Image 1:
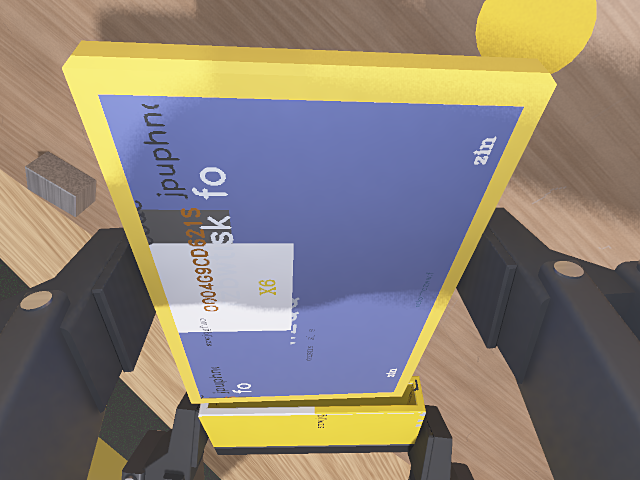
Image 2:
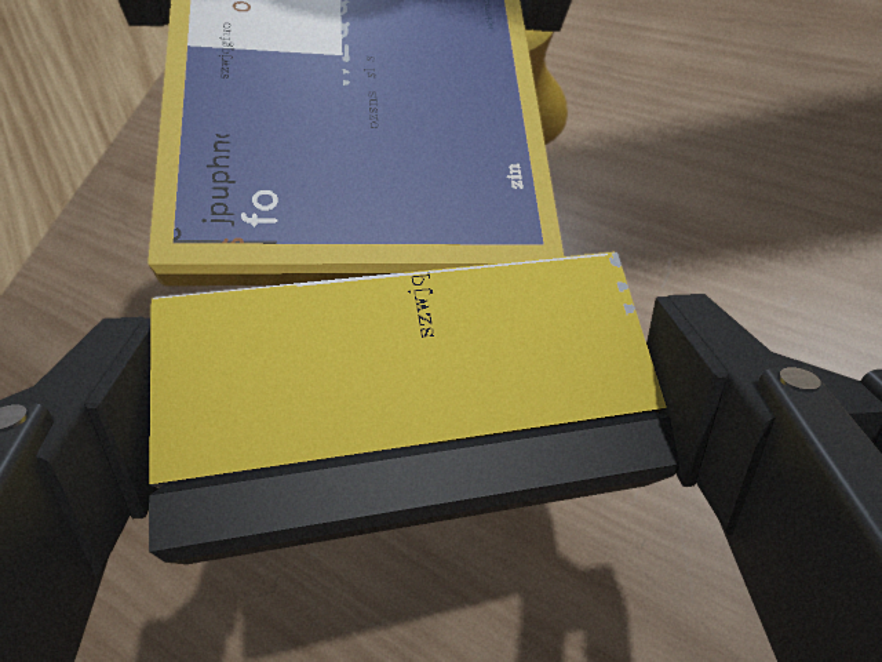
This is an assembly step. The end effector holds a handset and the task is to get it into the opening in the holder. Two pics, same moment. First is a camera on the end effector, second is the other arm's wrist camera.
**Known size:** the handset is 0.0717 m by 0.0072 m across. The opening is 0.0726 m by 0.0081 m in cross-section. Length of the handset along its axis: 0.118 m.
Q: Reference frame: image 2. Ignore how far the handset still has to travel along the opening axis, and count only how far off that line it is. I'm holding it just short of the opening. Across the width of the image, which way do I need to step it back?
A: To the right.
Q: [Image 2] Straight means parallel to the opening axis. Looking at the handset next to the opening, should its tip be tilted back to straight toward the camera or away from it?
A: Its tip should be tilted back toward the camera.
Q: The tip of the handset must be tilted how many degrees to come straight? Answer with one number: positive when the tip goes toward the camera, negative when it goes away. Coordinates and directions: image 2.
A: +2°
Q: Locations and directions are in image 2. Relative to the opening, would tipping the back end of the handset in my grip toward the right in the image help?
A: No
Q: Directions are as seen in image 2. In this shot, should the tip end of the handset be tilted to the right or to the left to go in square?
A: It should be tilted to the right.
